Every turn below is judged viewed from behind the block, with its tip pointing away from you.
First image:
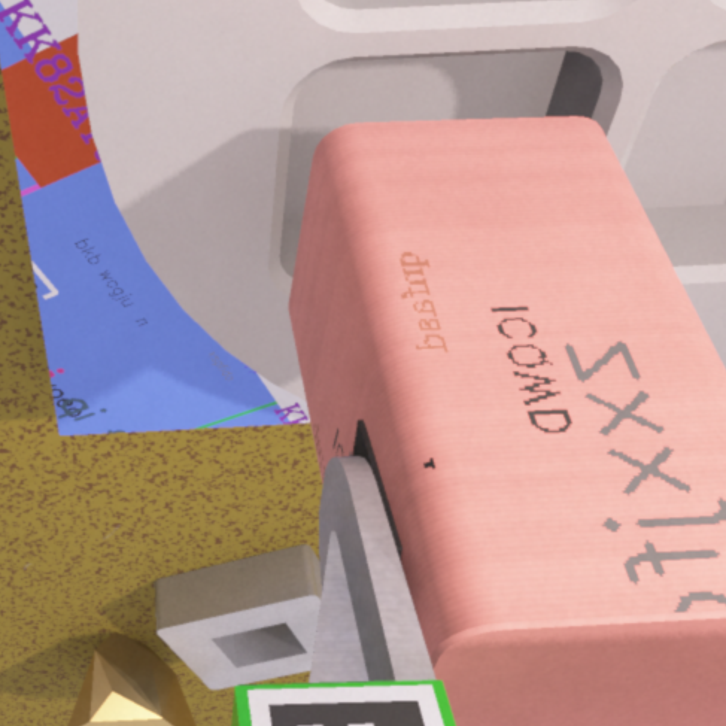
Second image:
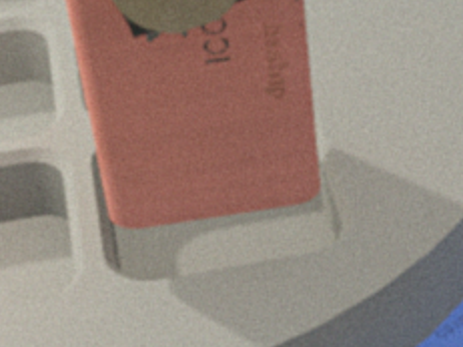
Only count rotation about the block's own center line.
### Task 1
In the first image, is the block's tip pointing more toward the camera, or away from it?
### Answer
Away
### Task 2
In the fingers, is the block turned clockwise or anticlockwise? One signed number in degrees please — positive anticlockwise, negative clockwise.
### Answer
-0.1
